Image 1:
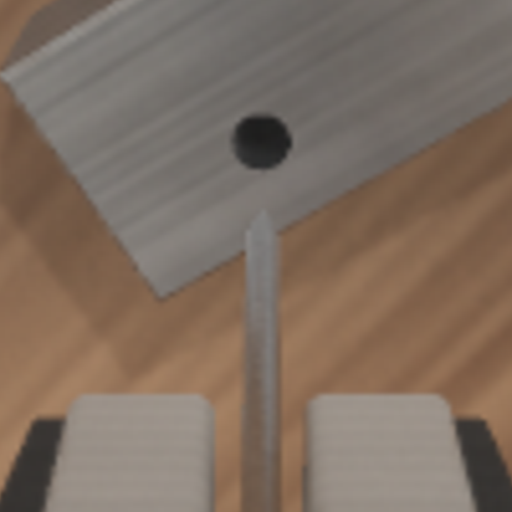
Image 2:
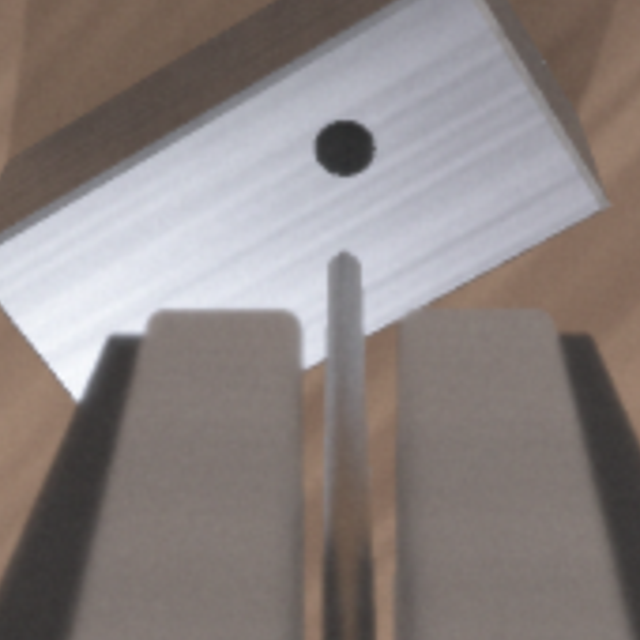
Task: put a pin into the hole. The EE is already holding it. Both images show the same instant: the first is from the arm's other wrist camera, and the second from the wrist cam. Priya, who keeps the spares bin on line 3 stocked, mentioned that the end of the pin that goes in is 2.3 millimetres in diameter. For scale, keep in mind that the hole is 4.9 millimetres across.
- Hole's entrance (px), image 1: [261, 142]
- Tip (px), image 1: [262, 213]
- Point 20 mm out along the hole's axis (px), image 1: [262, 237]
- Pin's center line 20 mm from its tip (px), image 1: [261, 375]
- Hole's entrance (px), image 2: [344, 148]
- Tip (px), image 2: [344, 251]
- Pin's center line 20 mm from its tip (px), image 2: [345, 373]
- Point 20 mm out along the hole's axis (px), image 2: [344, 266]
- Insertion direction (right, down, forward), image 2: [0.00, -0.37, 0.93]
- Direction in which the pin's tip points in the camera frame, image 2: [-0.01, -0.25, 0.97]
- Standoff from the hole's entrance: 17 mm
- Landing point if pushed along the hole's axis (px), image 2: [344, 154]
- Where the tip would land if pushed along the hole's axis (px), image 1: [261, 136]
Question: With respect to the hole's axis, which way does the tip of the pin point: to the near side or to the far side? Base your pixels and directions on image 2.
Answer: Far side
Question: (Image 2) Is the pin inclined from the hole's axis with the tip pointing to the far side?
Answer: Yes
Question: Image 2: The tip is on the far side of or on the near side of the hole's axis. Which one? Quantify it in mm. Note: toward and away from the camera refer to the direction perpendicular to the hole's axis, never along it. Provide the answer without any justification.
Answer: 1 mm to the far side
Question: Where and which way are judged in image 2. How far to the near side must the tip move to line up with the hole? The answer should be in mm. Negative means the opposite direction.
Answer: 1
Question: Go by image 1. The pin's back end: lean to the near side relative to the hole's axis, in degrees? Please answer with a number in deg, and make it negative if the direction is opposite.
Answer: -7
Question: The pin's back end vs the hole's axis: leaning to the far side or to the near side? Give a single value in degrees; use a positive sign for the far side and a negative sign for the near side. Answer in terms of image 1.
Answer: 7
